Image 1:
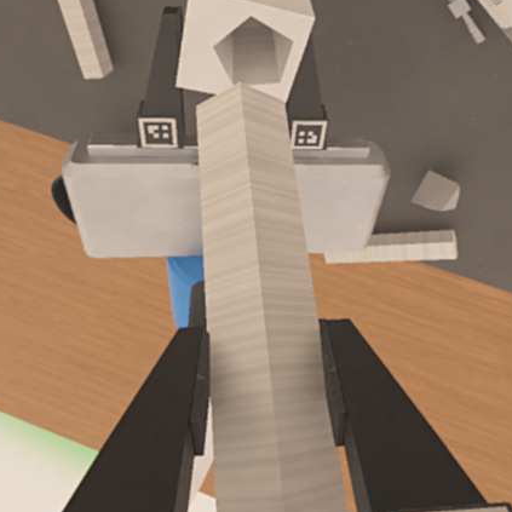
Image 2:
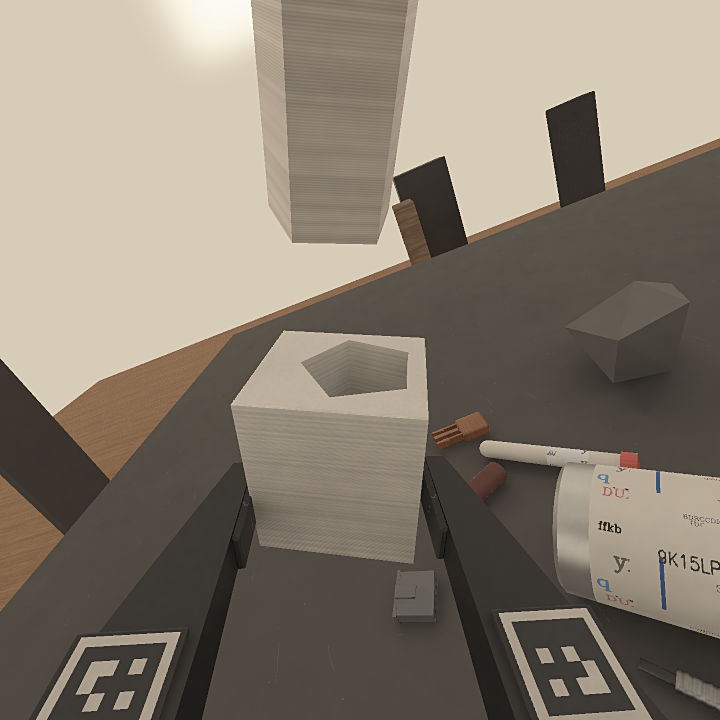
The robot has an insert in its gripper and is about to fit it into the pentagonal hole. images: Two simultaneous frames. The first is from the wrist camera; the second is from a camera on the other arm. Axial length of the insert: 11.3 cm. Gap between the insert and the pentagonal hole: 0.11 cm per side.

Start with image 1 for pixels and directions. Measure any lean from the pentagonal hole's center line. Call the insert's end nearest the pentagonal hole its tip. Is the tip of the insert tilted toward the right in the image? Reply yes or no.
no
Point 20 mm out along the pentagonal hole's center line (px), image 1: (256,89)
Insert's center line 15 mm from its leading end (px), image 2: (334,129)
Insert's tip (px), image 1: (241,112)
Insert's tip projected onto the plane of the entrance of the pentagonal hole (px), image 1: (239,52)
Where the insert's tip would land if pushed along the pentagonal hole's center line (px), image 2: (336,364)
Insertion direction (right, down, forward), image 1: [-0.08, -0.72, 0.69]
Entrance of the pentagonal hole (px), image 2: (358,366)

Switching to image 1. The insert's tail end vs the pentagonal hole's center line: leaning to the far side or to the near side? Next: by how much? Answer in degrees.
17° to the far side
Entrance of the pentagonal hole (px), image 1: (254,55)

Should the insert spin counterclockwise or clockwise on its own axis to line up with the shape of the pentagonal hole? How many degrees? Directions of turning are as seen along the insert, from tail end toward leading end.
3° counterclockwise

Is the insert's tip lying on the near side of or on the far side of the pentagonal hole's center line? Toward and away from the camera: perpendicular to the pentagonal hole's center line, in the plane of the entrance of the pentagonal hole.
Near side

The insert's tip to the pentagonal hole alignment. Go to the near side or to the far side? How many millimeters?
1.5 mm to the far side
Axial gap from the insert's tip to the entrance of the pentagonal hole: 32.9 mm
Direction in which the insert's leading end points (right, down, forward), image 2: [-0.09, 0.70, 0.71]
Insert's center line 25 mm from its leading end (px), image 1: (249,190)
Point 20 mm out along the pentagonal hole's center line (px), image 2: (358,282)
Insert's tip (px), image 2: (331,216)
